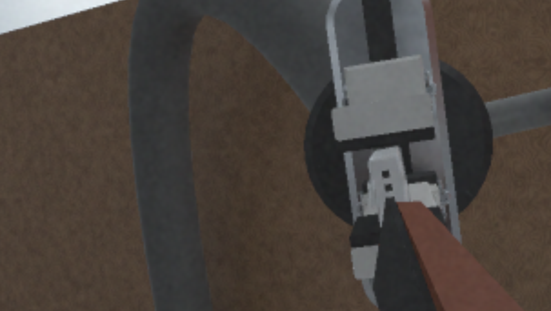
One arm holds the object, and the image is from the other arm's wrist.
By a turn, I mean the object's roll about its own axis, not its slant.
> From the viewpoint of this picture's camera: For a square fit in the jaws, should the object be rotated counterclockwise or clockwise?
Clockwise
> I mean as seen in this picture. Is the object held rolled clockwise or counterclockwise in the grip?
Counterclockwise
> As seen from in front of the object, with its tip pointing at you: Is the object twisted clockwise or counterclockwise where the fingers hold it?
Counterclockwise
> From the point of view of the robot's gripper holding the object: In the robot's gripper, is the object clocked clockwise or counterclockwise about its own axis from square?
Clockwise
